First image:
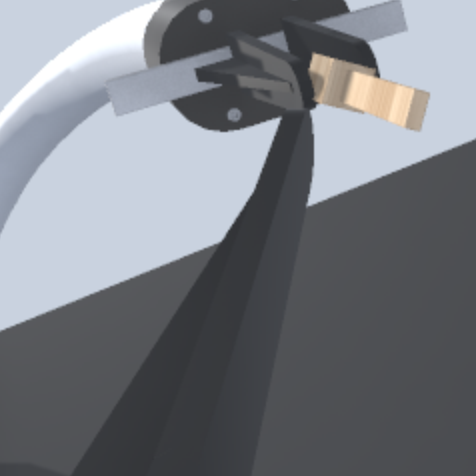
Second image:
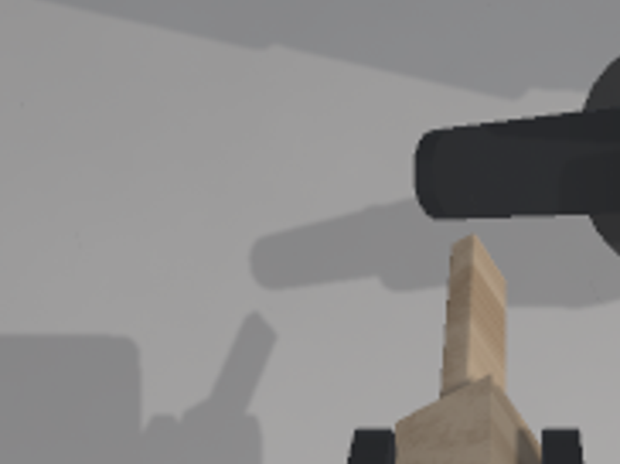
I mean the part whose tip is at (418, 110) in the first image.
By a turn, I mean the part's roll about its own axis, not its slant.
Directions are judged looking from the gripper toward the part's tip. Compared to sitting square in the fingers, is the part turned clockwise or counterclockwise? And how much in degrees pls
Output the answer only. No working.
counterclockwise, 30°
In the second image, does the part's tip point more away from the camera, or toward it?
away
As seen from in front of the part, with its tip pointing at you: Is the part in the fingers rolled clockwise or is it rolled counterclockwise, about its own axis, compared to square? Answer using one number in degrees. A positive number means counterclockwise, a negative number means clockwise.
-30
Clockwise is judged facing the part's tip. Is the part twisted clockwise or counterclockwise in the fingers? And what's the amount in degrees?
clockwise, 30°
